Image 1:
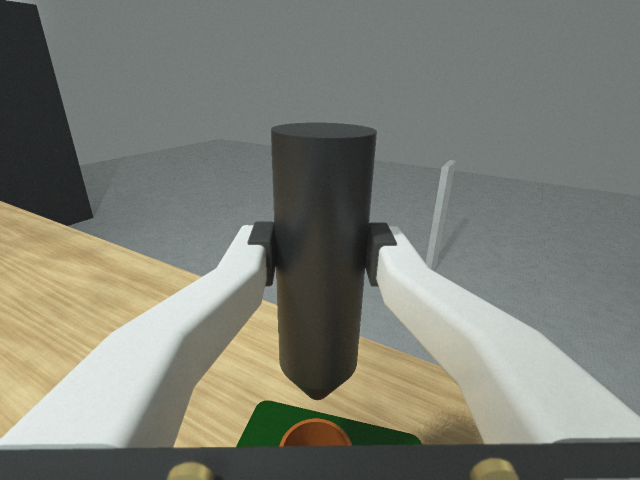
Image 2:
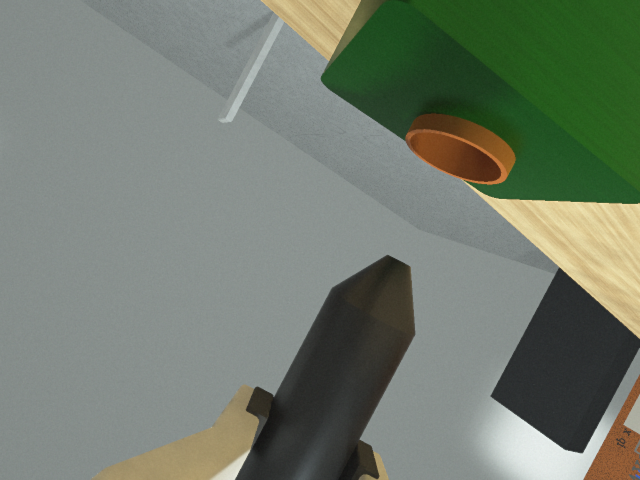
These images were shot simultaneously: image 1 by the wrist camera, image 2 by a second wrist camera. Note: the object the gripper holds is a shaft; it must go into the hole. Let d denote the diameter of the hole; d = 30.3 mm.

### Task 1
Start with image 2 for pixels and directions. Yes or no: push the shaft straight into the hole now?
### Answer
Yes. It's lined up and straight, so push it straight in.
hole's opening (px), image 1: (315, 451)
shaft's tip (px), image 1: (317, 391)
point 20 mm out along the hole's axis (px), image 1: (316, 420)
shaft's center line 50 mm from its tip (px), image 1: (320, 287)
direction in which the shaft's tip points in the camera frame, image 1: [-0.02, 0.91, 0.42]
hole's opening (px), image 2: (453, 158)
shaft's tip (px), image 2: (398, 260)
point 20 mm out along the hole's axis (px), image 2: (424, 213)
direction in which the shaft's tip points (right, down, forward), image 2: [0.47, -0.88, -0.01]
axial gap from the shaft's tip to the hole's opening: 37.2 mm
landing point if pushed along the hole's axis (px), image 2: (453, 158)
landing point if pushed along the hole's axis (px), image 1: (316, 451)
